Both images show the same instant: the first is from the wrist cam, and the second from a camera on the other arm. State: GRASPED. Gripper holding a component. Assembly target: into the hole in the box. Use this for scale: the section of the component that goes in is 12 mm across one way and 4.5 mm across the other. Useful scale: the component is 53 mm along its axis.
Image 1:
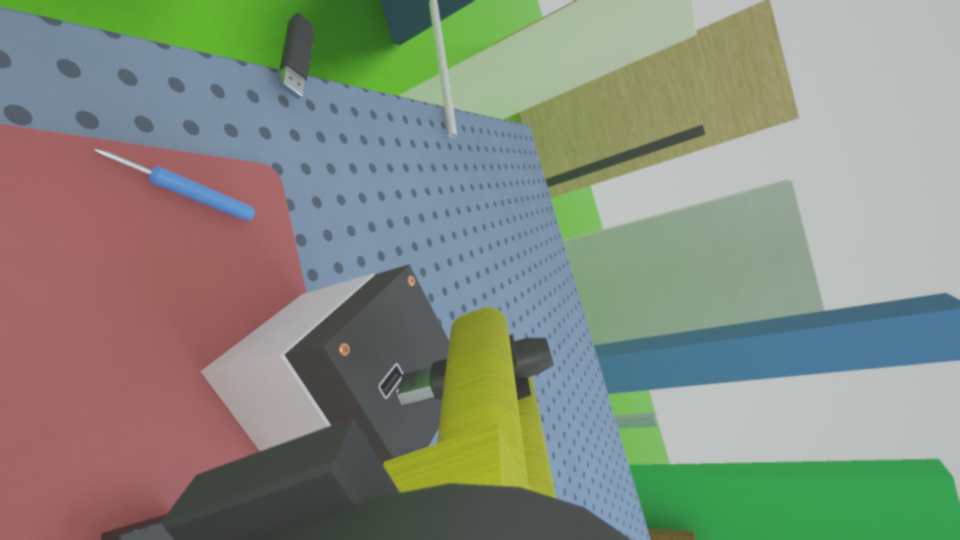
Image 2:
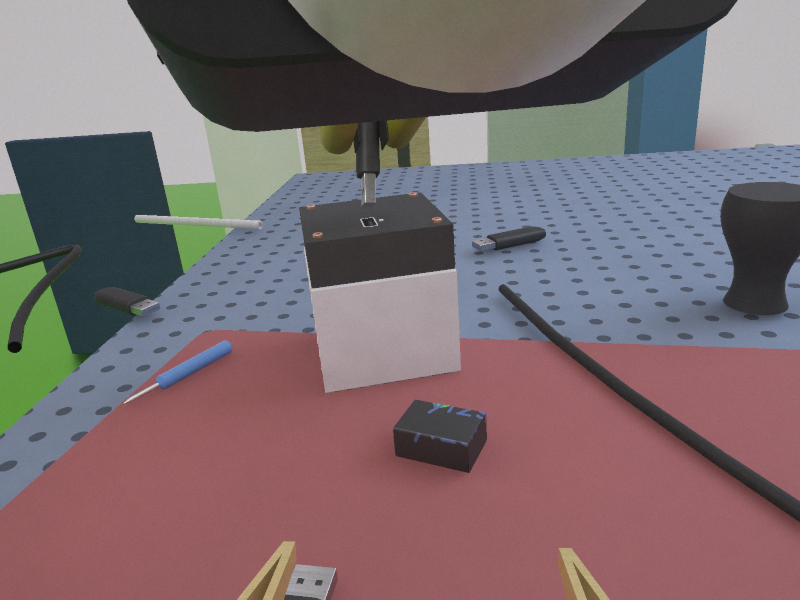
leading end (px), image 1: [401, 389]
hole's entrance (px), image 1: [391, 380]
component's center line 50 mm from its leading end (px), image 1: [542, 353]
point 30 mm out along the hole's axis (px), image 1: [459, 370]
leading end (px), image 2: [368, 205]
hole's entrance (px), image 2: [369, 222]
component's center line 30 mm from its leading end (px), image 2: [367, 131]
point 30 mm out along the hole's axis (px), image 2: [361, 150]
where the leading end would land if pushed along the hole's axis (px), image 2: [370, 226]
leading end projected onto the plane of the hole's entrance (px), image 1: [381, 391]
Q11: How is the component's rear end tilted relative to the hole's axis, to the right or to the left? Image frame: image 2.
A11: right
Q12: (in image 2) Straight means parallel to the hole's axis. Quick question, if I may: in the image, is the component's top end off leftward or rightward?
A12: It is off 5° rightward.
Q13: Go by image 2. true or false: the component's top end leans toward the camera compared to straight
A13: false
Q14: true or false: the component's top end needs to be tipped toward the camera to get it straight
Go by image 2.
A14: true
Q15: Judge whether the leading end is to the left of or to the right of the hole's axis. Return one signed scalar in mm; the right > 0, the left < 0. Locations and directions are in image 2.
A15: 0.5
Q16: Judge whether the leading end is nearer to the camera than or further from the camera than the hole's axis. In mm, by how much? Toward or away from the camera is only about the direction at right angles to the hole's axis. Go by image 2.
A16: nearer, 6.5 mm
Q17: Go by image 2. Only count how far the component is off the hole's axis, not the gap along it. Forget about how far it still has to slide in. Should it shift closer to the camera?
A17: No
